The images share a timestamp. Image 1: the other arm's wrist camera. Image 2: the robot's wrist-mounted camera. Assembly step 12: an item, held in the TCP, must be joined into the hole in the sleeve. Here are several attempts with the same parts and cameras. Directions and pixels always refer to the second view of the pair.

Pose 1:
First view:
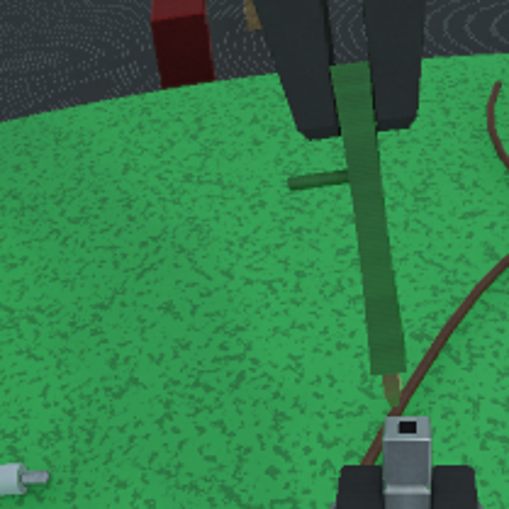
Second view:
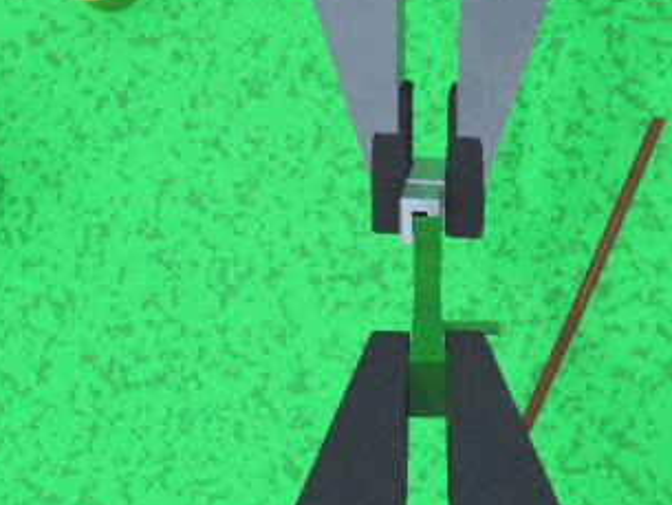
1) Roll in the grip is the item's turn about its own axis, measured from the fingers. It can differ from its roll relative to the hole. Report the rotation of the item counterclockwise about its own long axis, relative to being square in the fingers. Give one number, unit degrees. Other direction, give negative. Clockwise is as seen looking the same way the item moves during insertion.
0

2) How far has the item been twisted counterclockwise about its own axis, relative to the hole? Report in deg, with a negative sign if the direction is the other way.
0

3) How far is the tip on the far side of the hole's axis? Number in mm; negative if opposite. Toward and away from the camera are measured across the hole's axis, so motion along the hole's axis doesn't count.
-2.8

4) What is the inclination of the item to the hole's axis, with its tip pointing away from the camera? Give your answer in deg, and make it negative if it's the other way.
2
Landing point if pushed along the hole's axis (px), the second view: [430, 213]
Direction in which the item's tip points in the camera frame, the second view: [0.00, -0.46, 0.89]

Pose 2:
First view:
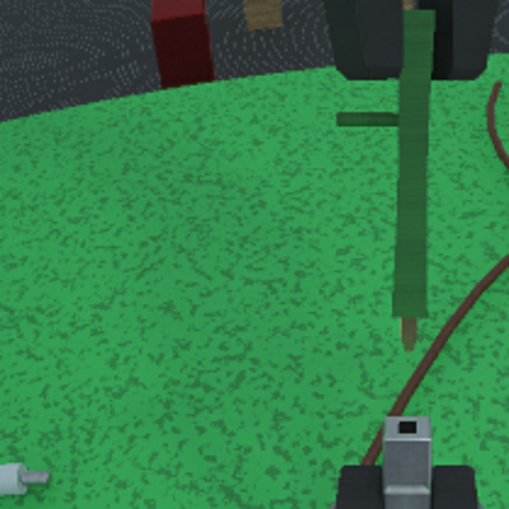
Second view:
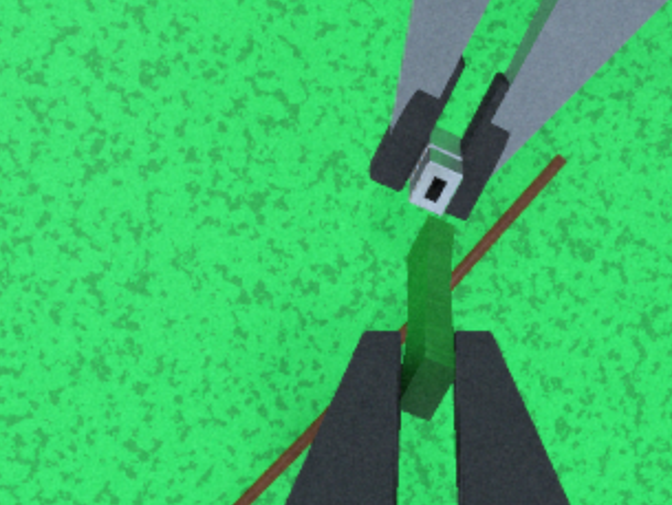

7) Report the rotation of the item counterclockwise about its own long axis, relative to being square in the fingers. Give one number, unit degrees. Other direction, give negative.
-25

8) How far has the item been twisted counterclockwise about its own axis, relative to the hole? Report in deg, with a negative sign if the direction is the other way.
1

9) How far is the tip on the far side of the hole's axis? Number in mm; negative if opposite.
1.8

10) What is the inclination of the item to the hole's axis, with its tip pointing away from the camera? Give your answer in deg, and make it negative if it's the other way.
0
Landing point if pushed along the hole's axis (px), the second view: [430, 197]
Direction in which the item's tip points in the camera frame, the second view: [0.01, -0.45, 0.89]

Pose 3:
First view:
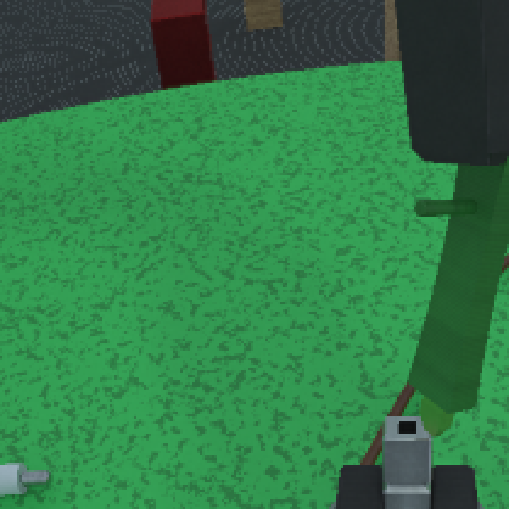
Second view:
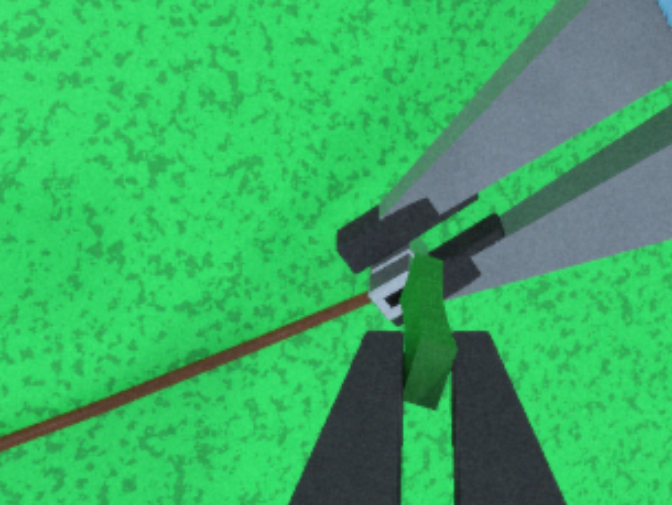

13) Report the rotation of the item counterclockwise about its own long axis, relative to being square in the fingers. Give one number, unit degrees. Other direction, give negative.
-18

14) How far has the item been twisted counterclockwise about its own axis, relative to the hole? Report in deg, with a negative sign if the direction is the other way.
39

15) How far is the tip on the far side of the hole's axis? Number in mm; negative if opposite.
-7.7

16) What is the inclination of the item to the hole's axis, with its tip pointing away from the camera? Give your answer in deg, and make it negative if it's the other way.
13
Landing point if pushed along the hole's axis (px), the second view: [420, 265]
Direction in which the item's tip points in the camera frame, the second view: [-0.03, -0.24, 0.97]

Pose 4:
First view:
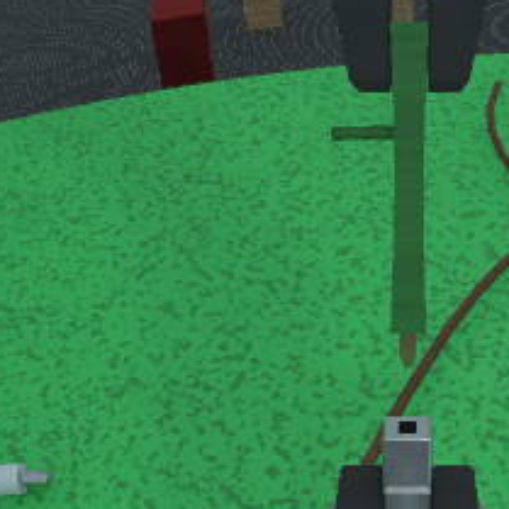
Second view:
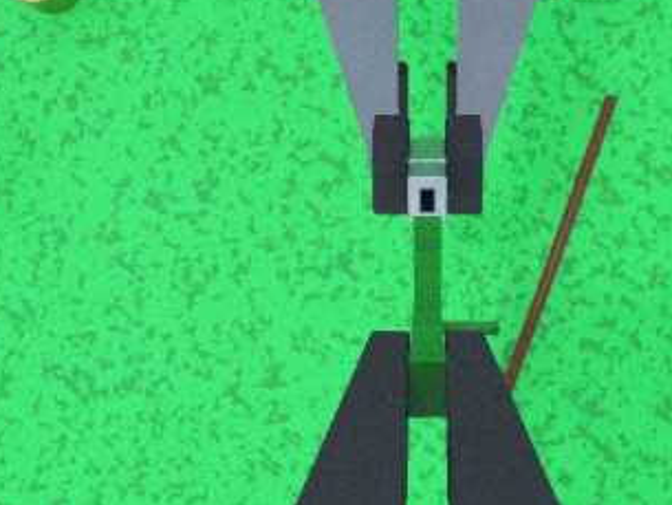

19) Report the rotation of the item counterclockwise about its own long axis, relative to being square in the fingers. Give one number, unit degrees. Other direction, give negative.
0

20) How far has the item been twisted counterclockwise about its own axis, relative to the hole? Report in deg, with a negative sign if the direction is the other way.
0

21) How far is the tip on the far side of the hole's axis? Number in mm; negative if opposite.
0.0

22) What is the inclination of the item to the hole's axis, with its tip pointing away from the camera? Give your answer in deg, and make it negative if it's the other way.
0
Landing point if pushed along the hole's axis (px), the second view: [427, 200]
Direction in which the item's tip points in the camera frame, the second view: [0.00, -0.46, 0.89]

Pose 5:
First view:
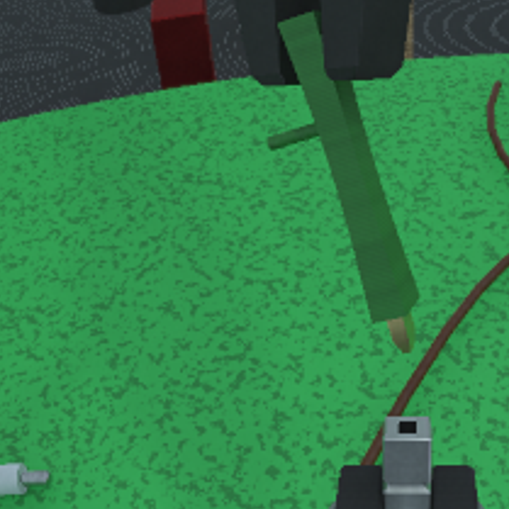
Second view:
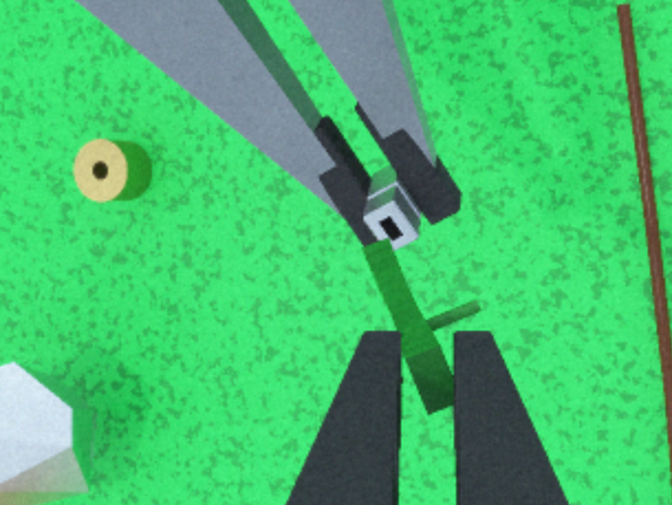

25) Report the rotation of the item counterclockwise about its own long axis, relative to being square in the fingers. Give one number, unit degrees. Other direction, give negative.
20

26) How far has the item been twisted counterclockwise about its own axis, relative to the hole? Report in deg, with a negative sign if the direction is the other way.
-13

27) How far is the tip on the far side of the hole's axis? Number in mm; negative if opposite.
-1.7

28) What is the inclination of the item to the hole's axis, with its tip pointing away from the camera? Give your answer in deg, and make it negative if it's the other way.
11
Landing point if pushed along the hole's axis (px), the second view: [384, 220]
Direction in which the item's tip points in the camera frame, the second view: [-0.20, -0.32, 0.93]
